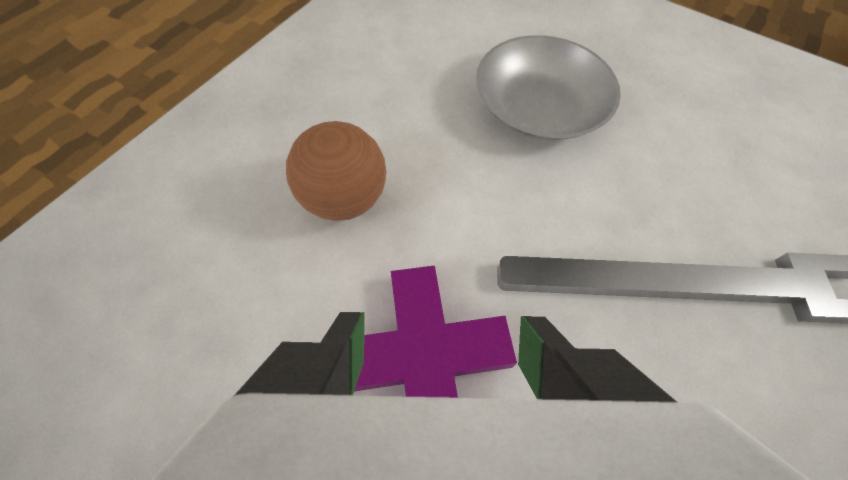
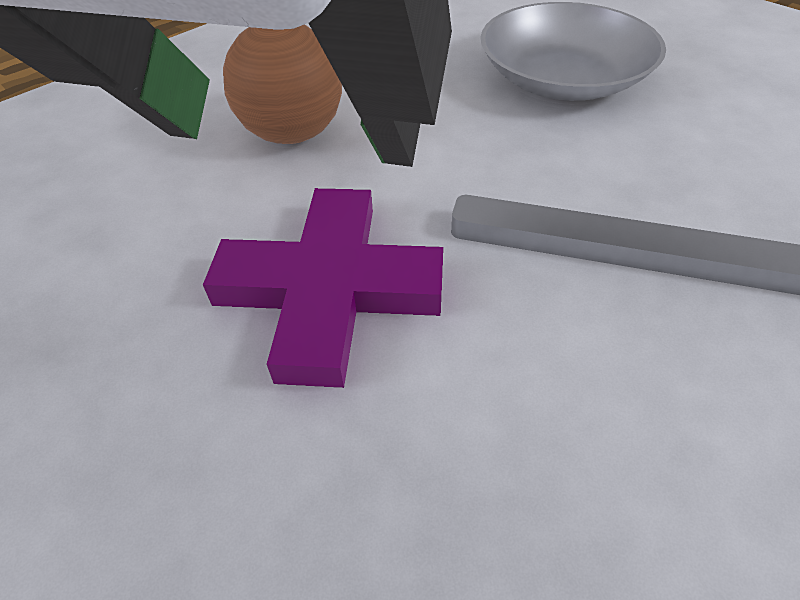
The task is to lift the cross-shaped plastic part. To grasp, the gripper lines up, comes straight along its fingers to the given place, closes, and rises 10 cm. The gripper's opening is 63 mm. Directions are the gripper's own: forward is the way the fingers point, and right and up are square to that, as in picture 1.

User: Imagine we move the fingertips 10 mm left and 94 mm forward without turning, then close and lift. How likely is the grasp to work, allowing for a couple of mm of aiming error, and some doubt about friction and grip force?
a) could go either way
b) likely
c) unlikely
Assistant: a

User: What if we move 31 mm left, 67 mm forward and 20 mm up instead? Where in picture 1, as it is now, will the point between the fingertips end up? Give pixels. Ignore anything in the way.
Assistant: (382, 261)

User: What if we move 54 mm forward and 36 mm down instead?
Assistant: (435, 367)

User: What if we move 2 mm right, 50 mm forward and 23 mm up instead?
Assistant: (442, 262)

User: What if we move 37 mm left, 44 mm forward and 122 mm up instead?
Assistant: (367, 55)
